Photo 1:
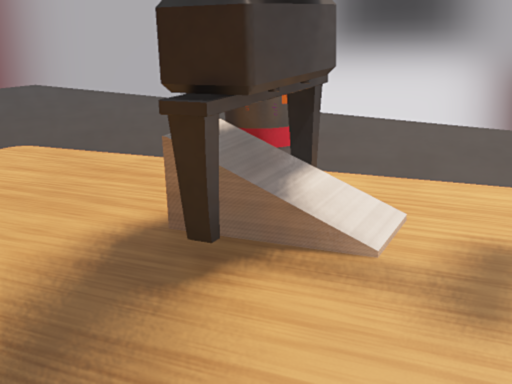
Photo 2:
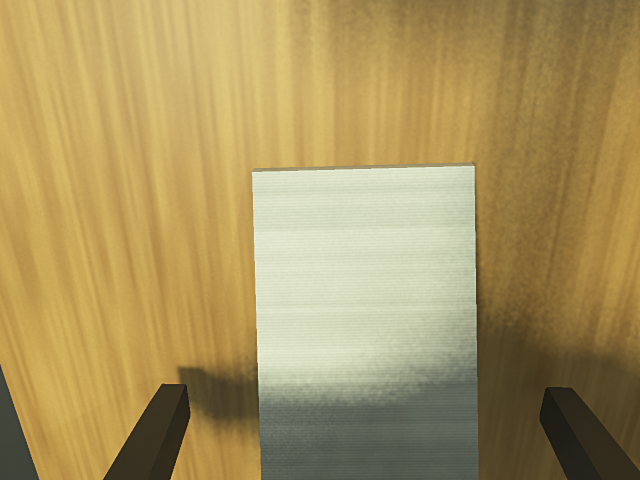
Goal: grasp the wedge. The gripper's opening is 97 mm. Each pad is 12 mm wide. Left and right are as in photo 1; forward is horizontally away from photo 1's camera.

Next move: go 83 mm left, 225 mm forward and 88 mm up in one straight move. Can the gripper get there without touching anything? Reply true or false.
false
